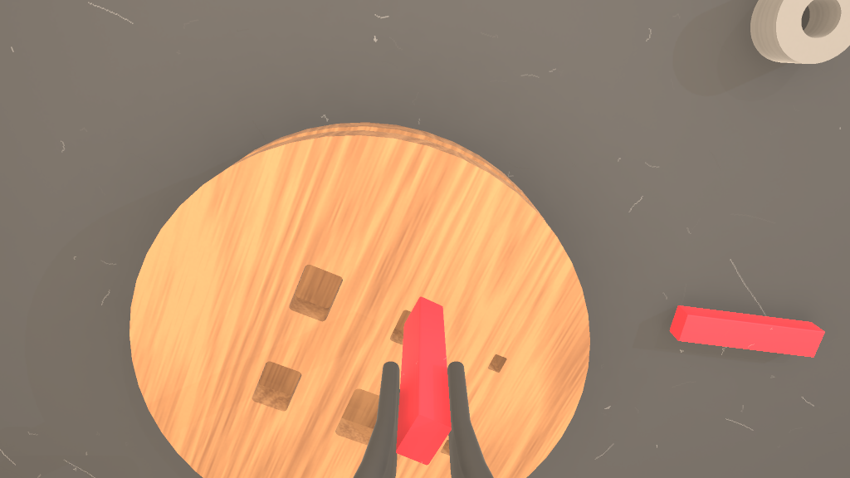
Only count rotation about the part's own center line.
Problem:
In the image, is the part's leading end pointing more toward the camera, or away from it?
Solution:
away
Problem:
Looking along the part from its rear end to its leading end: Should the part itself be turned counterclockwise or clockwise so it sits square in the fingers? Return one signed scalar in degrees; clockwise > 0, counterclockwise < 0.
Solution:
-27
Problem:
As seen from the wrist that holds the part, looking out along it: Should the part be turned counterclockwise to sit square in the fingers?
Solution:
yes
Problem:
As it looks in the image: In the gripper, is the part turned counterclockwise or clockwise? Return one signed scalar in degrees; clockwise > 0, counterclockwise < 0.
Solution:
27
